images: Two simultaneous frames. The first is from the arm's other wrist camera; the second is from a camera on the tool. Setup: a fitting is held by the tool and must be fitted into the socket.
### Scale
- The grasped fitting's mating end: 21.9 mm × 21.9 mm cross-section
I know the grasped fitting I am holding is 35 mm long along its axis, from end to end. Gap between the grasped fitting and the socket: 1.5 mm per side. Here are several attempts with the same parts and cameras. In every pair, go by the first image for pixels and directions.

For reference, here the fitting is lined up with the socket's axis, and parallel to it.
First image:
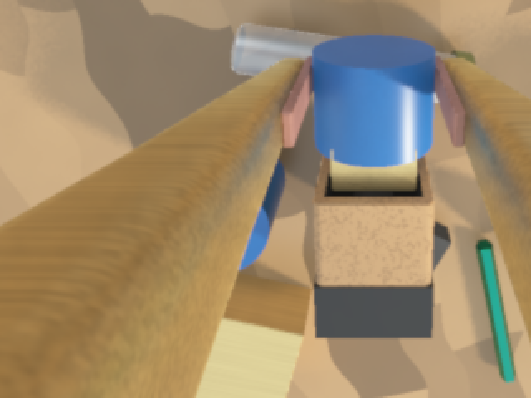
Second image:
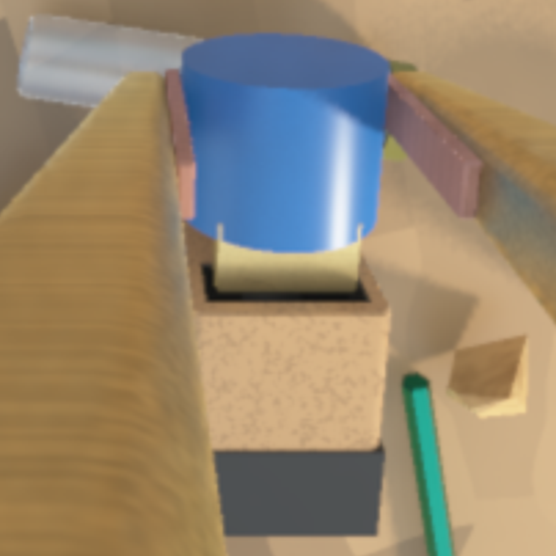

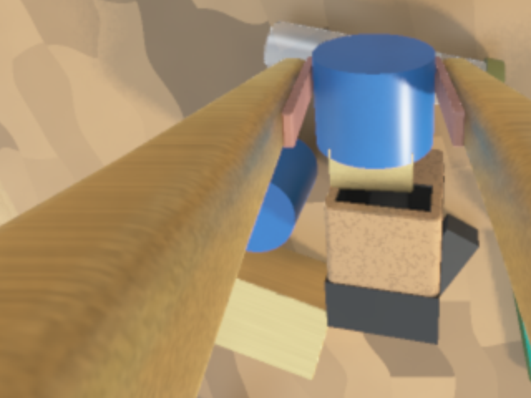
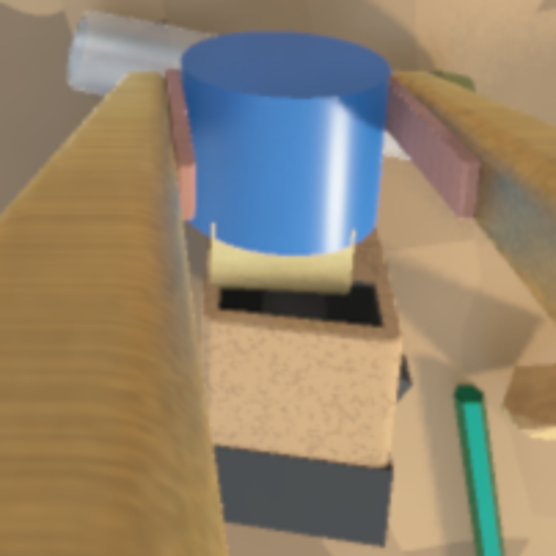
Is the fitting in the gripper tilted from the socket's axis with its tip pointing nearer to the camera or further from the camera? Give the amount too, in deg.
0.0°
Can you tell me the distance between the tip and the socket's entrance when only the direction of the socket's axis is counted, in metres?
0.0027
